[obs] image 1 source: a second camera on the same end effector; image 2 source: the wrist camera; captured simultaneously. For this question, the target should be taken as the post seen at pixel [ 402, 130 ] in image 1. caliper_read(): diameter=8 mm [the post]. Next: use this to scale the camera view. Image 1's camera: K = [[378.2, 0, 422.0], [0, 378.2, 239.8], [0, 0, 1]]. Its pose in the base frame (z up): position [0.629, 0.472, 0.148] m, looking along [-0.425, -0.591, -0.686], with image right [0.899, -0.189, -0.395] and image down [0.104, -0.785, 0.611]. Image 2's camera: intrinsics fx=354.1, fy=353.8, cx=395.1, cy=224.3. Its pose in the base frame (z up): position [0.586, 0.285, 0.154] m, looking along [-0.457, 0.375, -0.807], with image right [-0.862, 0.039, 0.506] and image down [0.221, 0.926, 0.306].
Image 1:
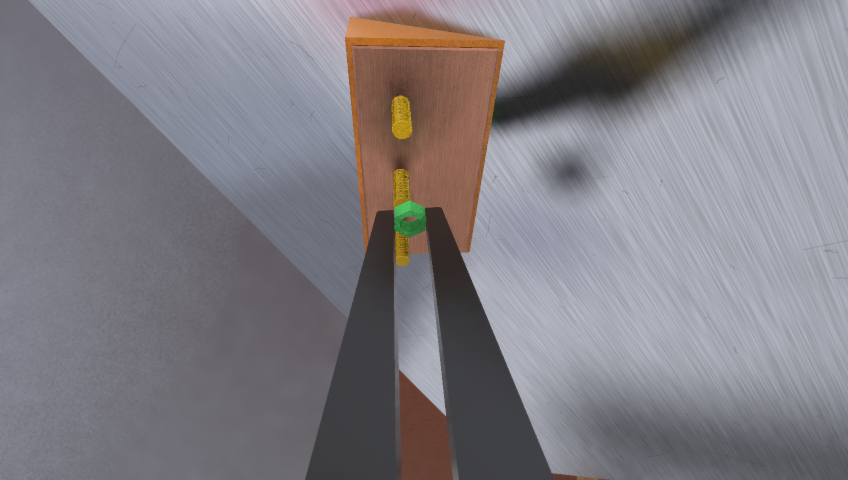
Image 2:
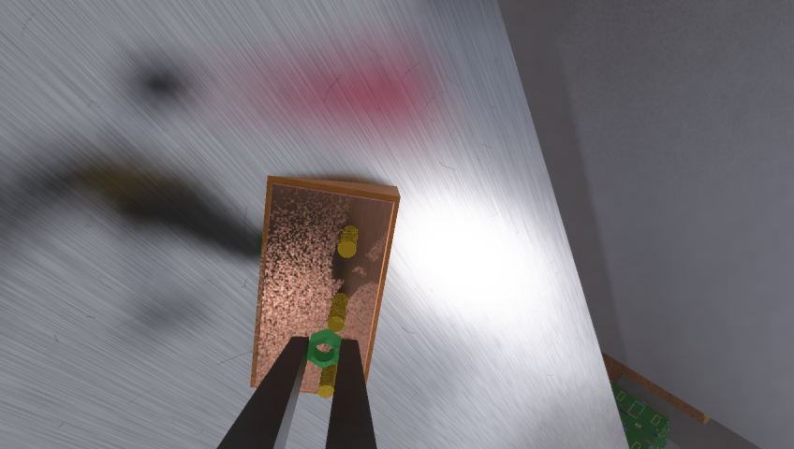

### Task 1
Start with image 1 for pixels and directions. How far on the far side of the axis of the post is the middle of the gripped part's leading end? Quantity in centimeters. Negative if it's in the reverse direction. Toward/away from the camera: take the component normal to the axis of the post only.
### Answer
3.3

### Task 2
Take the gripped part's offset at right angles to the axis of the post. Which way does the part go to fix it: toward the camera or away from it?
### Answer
Toward the camera, 33 mm.

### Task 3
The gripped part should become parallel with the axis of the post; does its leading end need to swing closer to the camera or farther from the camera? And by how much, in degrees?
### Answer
0 deg

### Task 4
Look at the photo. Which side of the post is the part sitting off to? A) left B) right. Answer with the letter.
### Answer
B

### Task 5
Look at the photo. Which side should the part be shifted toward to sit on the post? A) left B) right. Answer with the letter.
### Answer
A
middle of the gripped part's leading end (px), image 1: (409, 214)
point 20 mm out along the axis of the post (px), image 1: (403, 157)
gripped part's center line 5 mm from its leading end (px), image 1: (410, 221)
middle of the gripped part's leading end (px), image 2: (325, 343)
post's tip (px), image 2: (325, 391)
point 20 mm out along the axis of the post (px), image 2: (319, 426)
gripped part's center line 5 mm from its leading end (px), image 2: (324, 350)
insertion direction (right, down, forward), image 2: [-0.06, -0.27, 0.96]
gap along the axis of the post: 1.0 cm
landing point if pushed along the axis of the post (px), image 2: (328, 329)
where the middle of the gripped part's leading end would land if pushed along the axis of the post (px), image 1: (408, 199)
